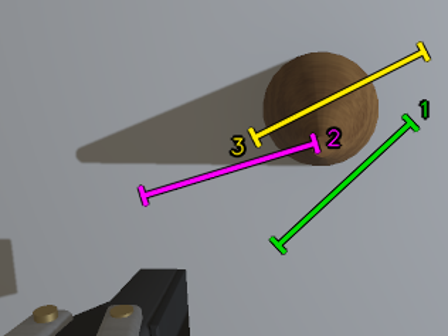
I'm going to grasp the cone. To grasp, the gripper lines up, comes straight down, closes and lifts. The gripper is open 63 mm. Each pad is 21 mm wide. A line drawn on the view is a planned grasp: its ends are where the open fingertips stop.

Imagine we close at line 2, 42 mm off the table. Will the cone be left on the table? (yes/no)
yes
